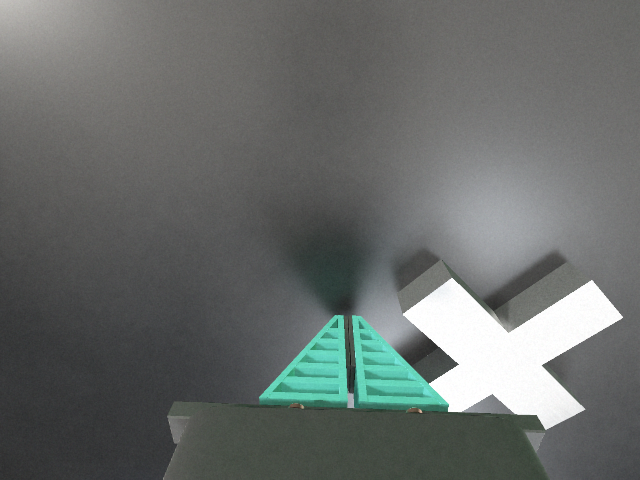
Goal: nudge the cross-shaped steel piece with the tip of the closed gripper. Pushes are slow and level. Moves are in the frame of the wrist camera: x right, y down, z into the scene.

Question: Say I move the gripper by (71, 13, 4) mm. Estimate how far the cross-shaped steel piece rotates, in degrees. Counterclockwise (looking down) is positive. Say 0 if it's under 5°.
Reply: 0
